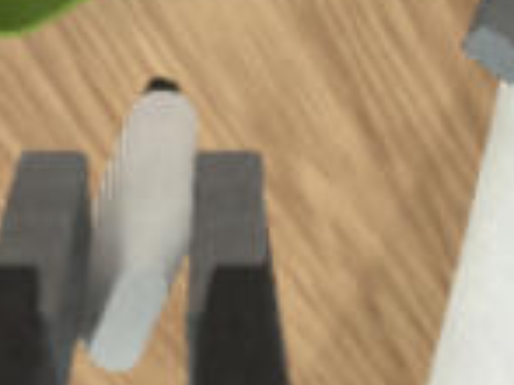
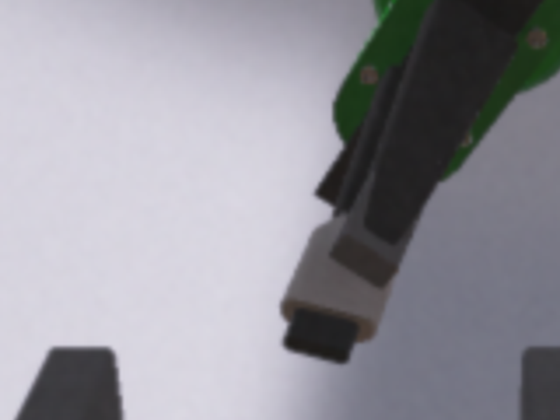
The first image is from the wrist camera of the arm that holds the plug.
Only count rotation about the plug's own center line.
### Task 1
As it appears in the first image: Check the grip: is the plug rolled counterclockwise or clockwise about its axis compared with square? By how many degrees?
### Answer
clockwise, 22 degrees
